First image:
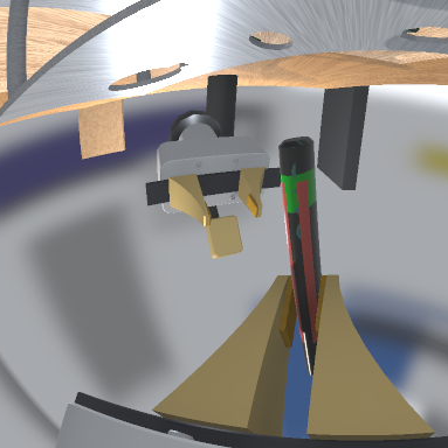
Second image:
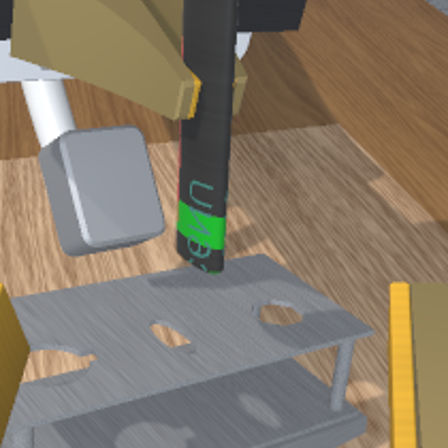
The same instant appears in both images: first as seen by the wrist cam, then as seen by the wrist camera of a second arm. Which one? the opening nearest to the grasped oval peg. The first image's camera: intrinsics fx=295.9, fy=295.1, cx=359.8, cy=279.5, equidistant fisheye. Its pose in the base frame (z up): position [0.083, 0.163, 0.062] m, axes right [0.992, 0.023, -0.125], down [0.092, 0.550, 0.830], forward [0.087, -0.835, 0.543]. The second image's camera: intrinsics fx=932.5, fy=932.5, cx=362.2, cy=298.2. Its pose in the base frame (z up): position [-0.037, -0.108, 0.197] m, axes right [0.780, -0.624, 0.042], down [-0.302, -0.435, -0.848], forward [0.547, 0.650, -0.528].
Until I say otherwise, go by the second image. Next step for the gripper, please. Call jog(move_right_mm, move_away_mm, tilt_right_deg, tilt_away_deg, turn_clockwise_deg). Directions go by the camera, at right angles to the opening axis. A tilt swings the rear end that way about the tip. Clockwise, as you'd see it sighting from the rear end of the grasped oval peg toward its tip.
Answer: jog(-5.3, 2.6, 3, -1, 0)
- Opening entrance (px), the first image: (272, 41)
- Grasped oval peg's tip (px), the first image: (296, 138)
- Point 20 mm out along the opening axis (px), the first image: (278, 121)
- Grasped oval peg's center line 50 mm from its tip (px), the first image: (310, 303)
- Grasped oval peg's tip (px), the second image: (199, 261)
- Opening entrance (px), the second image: (173, 336)
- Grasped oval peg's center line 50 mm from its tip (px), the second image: (207, 77)
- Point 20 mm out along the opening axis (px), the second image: (178, 272)
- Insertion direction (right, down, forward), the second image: [-0.16, 0.89, 0.43]
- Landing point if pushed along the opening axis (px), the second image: (191, 342)
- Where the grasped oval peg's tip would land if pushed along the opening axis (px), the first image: (290, 43)
